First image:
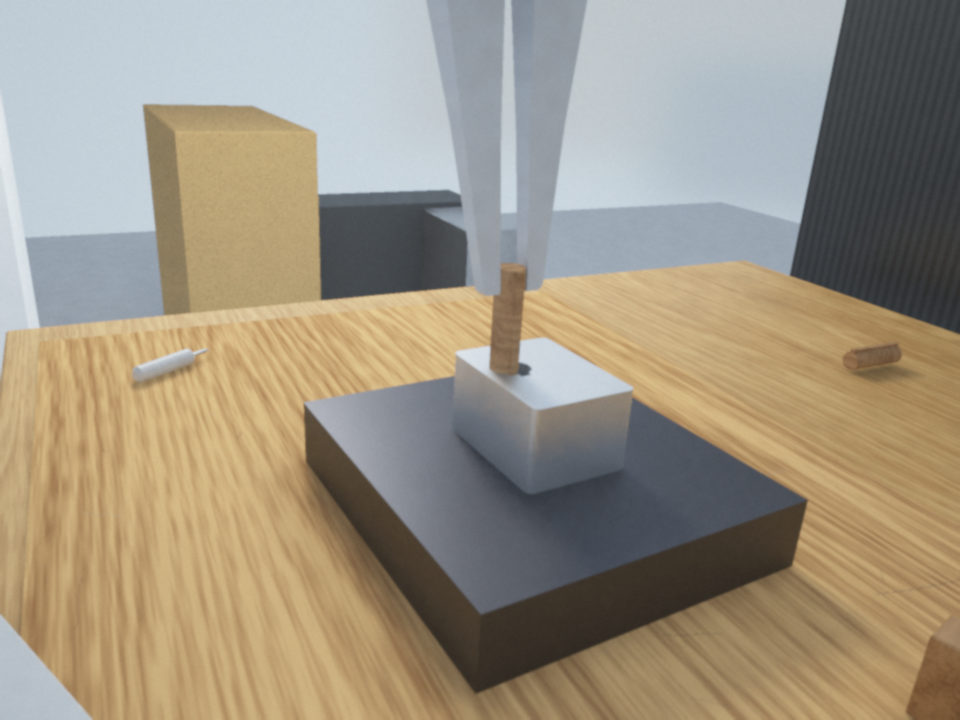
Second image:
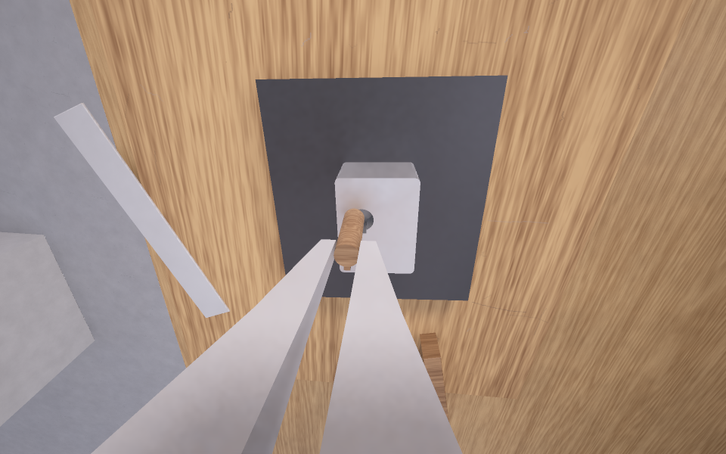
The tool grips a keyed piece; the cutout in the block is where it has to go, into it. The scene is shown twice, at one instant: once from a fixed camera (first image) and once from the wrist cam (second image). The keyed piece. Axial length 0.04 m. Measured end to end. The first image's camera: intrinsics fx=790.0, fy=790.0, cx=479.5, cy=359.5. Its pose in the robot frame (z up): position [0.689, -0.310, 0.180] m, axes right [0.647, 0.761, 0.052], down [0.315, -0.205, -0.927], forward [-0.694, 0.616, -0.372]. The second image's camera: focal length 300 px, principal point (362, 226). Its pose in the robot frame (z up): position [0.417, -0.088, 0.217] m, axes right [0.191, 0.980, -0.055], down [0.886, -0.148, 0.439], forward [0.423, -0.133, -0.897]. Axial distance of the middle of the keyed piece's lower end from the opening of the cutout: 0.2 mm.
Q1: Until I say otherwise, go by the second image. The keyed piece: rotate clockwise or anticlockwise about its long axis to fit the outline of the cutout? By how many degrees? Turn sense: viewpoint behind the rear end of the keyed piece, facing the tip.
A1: Anticlockwise, 1°
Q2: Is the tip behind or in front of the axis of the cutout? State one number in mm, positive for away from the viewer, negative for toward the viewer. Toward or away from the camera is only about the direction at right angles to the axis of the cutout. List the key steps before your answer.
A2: The second image: tip at (354, 218), cutout at (362, 220)
The first image: tip at (503, 368), cutout at (514, 367)
Let g be the gap along the axis, d the offset away from the second image's camera, and s the offset to the right in the second image
s ≈ -4.5 mm
In the second image it looks -0.5 mm out along the axis: 0.42 g + 0.91 d + 0.03 s = -0.5
In the first image it looks -0.4 mm out along the axis: 0.93 g - 0.35 d + 0.16 s = -0.4
Solving: g = 0.2 mm, d = -0.5 mm
Answer: -0.5
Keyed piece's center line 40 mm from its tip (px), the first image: (510, 268)
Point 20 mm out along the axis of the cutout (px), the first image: (518, 319)
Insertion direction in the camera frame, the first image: [-0.05, 0.93, 0.37]
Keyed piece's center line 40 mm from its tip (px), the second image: (346, 255)
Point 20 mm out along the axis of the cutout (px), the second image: (359, 236)
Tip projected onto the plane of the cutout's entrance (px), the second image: (354, 217)
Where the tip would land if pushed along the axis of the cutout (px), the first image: (503, 368)
